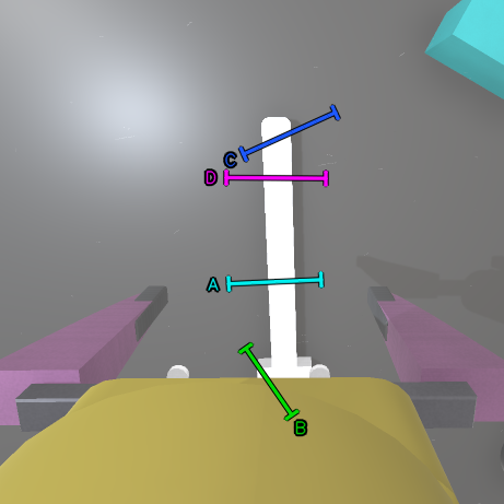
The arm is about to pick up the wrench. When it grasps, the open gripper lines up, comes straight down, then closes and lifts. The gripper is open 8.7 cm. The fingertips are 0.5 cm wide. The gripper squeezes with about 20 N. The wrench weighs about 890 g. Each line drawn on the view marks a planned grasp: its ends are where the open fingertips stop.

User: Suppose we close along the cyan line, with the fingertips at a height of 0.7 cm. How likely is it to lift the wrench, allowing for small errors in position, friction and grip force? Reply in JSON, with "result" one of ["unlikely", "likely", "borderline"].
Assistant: {"result": "likely"}
